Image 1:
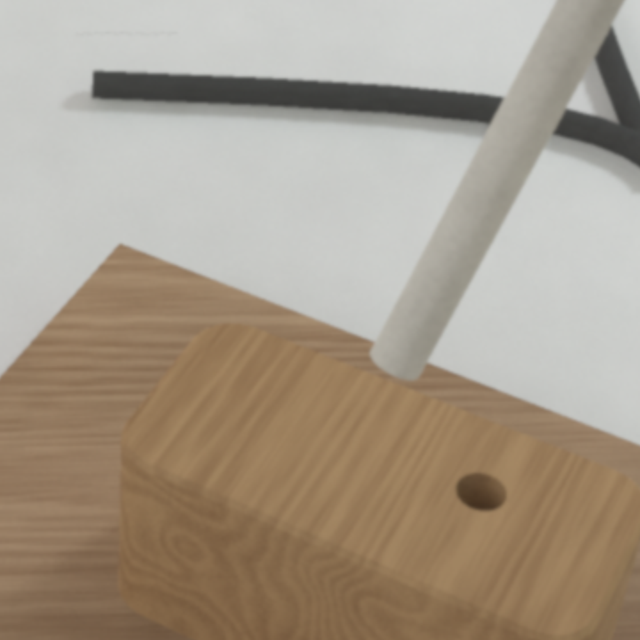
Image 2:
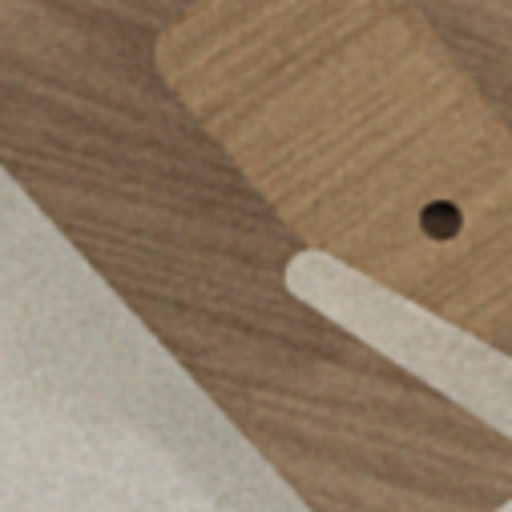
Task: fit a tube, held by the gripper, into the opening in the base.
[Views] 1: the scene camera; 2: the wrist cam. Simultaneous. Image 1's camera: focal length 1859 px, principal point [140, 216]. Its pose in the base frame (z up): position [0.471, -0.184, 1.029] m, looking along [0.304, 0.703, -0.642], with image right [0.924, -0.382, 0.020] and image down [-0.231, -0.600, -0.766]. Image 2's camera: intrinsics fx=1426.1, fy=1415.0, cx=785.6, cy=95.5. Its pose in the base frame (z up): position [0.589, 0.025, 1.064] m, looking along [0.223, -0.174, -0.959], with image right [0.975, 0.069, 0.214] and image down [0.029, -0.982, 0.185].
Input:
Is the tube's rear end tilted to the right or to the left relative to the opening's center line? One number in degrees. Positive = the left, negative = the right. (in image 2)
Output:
-23
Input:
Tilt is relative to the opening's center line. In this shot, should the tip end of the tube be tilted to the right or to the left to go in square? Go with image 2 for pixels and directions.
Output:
It should be tilted to the right.
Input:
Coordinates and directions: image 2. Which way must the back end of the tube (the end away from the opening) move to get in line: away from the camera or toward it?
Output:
Away from the camera
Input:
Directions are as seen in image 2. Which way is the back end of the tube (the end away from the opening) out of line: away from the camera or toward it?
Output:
Toward it
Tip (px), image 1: [394, 363]
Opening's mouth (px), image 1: [481, 491]
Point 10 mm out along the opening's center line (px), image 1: [491, 443]
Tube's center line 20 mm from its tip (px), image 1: [464, 234]
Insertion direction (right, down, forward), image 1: [-0.02, 0.77, 0.64]
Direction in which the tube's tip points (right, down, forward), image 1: [-0.38, 0.83, 0.41]
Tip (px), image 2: [310, 274]
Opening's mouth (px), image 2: [441, 220]
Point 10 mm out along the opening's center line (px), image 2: [439, 237]
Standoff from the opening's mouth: 31.0 mm
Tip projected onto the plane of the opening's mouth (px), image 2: [330, 216]
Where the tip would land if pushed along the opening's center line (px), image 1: [370, 523]
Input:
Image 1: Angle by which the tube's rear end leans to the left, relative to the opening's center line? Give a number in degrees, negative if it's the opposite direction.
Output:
-17
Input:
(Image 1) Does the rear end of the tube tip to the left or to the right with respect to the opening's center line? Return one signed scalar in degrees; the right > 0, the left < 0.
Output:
17
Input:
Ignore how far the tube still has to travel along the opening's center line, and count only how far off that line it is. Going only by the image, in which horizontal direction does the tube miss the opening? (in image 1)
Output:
Leftward
